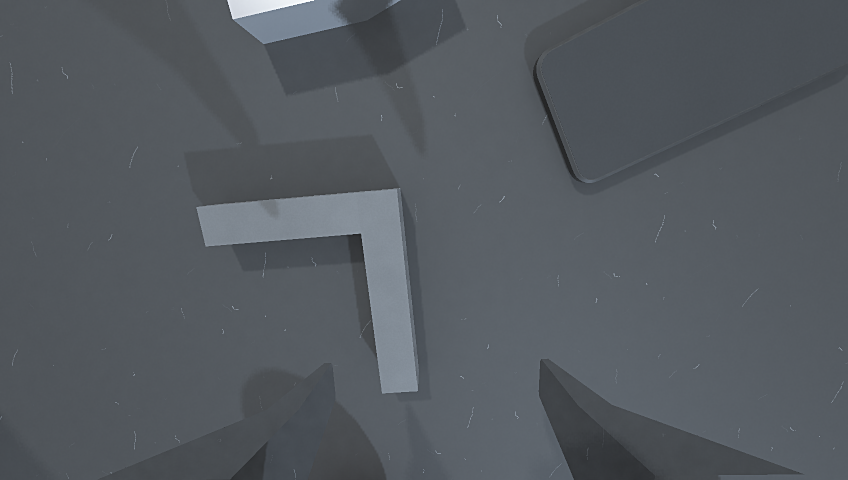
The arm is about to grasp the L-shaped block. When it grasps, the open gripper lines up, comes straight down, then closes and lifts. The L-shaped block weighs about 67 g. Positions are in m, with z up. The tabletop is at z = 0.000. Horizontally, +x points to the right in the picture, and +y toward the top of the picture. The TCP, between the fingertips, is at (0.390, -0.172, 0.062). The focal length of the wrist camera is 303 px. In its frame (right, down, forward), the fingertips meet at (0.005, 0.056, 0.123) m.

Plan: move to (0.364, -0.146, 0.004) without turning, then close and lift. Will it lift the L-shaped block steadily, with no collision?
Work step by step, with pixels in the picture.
Open fingertips: (318, 274) and (461, 271)
Their height above the table: 0.004 m
Way in: clear.
The fingers overlap it by 0.014 m from their tips.
Width at the pads: 0.021 m
Once gripped, the pads press on it head-on.
Weight: about 67 g
Center of mass: (348, 262), 0.023 m horizontally from the middle of where it's gripped
The pads can hold that.
Answer: Yes.

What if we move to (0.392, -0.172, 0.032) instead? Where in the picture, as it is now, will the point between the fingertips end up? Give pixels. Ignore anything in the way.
(438, 338)

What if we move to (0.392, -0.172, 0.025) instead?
(437, 332)

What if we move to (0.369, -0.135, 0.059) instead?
(382, 288)
